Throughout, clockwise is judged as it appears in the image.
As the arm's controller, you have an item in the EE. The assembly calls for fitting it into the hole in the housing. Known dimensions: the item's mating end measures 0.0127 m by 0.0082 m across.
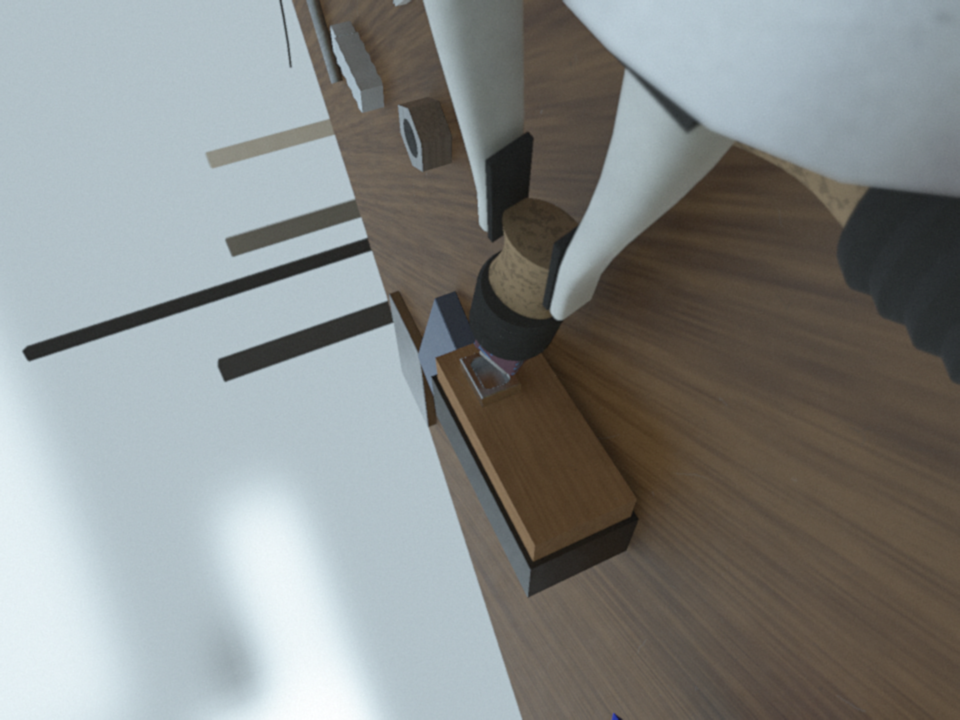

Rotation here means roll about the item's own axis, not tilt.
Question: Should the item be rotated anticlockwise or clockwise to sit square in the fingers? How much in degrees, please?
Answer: clockwise, 13 deg
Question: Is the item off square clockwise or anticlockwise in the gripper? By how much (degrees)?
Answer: anticlockwise, 13 deg
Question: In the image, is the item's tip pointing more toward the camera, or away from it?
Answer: away
